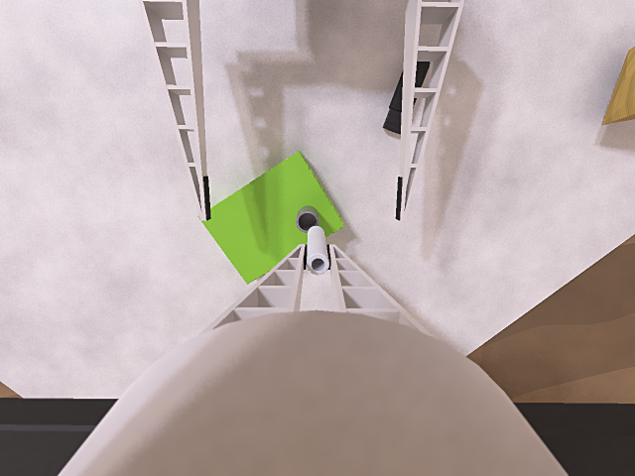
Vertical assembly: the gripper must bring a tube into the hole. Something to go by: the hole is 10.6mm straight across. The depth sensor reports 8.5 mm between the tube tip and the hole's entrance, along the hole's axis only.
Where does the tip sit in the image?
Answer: (315, 234)
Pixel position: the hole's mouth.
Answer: (307, 222)
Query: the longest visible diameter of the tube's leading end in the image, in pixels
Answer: 17 px
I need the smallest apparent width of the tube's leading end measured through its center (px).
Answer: 16 px
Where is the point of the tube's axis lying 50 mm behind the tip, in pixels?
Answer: (317, 263)
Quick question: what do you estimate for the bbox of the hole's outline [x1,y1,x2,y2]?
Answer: [298, 213, 316, 230]
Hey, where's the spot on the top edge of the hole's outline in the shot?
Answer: (307, 213)
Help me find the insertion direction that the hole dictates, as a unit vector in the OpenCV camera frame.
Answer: [0.00, -0.26, 0.97]
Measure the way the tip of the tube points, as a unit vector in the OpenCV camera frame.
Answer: [-0.02, -0.26, 0.97]
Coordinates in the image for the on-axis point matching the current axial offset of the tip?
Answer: (307, 225)
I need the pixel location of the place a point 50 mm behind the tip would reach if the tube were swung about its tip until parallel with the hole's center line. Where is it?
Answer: (316, 264)
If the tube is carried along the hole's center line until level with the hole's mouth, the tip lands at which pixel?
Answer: (315, 230)
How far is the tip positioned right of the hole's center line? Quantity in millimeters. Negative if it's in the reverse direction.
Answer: 5.0
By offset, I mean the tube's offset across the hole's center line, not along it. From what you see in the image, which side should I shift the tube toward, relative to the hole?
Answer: The left
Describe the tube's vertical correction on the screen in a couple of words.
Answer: Move it up
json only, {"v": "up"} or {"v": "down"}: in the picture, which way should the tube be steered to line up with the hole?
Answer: {"v": "up"}
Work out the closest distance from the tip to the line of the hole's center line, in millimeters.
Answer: 7.1 mm
